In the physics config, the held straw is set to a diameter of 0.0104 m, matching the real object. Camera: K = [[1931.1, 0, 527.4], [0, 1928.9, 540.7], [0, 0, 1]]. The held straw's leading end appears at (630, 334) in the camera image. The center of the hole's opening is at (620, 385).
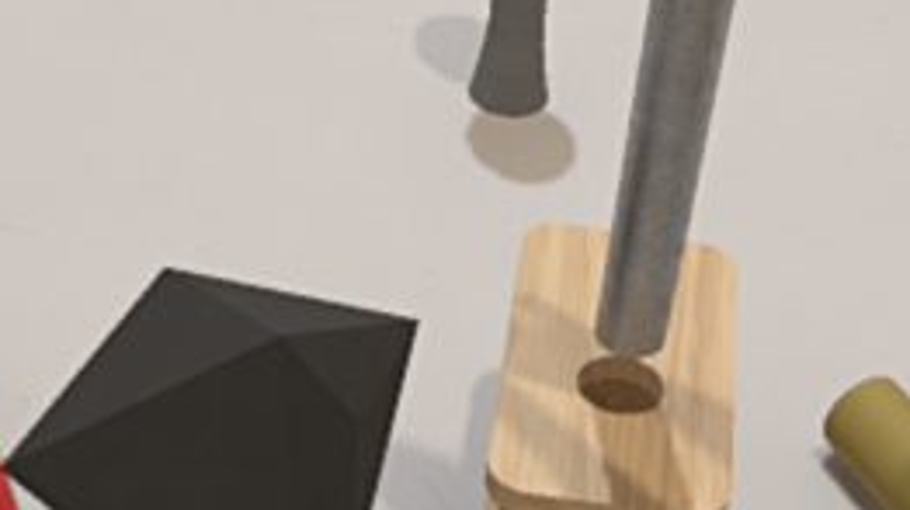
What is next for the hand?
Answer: It's lined up and straight, so slide it straight in.

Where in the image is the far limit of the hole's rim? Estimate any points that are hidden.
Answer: (625, 356)

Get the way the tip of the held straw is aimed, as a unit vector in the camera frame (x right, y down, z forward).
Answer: [-0.11, 0.69, 0.71]

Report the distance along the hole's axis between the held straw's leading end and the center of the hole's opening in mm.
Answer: 9.6 mm

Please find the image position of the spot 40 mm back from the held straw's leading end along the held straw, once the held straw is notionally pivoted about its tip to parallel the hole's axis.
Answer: (675, 93)

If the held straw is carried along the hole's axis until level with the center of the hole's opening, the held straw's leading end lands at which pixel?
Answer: (620, 385)

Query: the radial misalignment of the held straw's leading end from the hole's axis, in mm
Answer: 0.0 mm

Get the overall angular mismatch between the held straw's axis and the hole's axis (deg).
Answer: 0°
